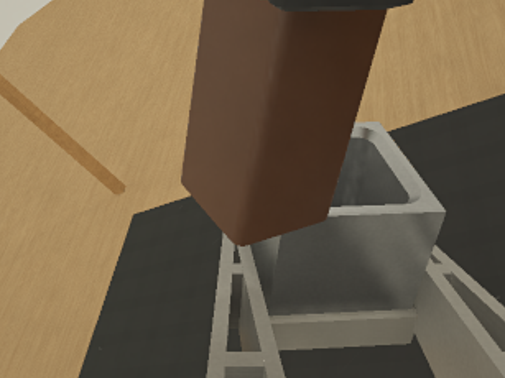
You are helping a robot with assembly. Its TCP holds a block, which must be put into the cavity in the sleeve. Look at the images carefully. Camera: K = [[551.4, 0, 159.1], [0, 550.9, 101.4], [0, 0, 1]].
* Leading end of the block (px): (251, 199)
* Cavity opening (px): (337, 162)
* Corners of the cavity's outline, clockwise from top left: (269, 133), (370, 130), (417, 197), (298, 201)
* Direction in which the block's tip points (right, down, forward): [-0.09, 0.88, 0.46]
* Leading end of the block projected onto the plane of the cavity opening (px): (250, 211)
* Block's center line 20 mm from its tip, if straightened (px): (262, 108)
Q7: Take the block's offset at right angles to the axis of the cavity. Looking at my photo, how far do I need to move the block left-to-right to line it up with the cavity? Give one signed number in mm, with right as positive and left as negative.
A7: +15.3 mm
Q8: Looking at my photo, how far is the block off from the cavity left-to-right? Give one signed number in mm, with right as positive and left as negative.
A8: -15.3 mm
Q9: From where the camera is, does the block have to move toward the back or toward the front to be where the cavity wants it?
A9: back
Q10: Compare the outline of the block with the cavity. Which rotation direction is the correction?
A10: Clockwise
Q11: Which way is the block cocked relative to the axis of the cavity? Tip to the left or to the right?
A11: Left
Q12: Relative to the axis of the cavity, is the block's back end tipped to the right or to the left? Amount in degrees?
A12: 3.4 degrees right
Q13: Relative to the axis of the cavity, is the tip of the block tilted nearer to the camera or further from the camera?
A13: Nearer
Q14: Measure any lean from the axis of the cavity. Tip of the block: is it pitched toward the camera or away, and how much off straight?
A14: Toward, 4.3°
